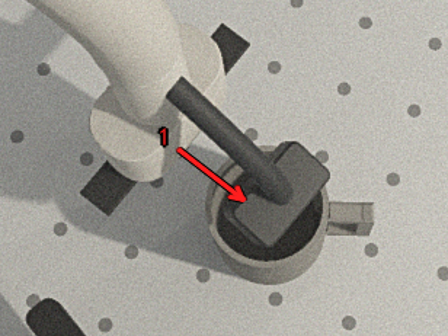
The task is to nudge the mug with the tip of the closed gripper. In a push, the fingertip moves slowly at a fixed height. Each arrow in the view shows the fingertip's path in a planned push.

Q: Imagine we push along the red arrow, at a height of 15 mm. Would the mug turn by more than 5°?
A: No.

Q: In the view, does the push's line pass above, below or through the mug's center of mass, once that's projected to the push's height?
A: Through it

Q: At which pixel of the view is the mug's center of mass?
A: (278, 220)

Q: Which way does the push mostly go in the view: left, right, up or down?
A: right

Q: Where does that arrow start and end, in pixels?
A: From (179, 149) to (243, 199)
